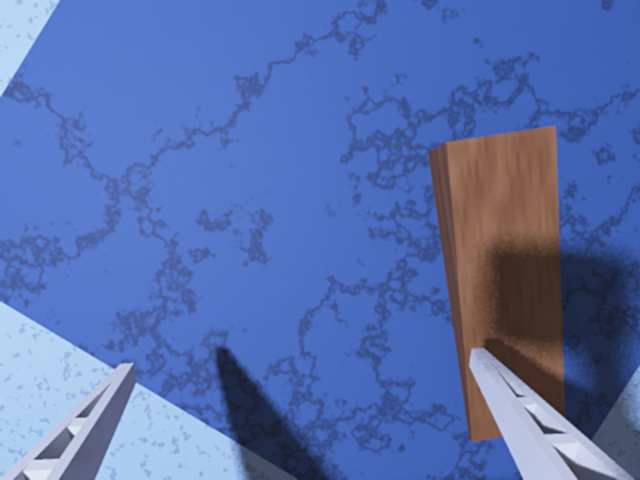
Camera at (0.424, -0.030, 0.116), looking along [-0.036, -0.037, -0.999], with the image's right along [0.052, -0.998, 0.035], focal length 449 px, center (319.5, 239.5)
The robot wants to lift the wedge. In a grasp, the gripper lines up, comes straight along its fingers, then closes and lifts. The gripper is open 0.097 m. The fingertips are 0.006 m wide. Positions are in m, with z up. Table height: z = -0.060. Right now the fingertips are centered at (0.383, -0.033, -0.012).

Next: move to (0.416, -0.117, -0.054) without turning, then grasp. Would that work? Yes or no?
Yes
